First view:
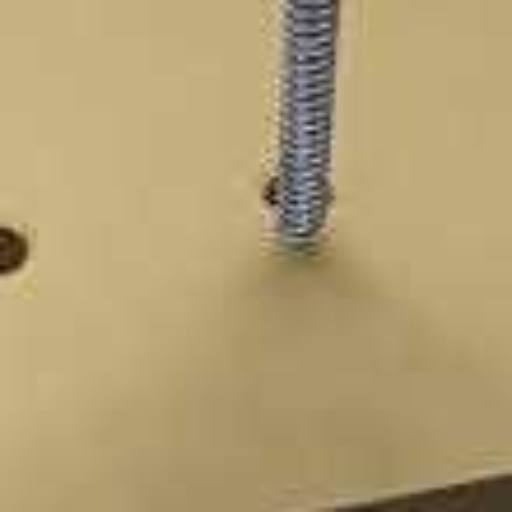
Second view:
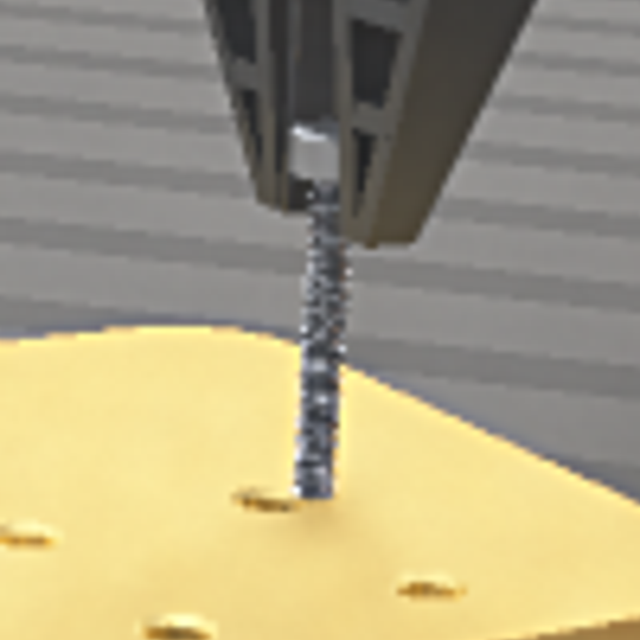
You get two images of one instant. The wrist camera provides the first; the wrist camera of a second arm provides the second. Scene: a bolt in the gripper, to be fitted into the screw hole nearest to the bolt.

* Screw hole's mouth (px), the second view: [267, 499]
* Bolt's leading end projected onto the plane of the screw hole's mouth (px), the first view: [299, 226]
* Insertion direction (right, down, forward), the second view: [-0.06, 0.93, 0.37]
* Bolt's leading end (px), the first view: [299, 225]
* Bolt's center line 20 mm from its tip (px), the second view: [327, 274]
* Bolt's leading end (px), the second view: [312, 495]
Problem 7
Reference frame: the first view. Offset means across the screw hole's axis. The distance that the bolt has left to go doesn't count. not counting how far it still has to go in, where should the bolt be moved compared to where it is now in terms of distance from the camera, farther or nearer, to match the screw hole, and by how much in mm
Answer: farther, 4 mm
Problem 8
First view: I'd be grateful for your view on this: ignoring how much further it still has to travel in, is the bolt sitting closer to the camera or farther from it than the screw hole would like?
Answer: closer
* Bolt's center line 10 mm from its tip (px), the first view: [306, 109]
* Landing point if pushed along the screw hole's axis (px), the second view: [312, 496]
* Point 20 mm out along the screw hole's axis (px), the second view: [281, 277]
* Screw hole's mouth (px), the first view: [299, 185]
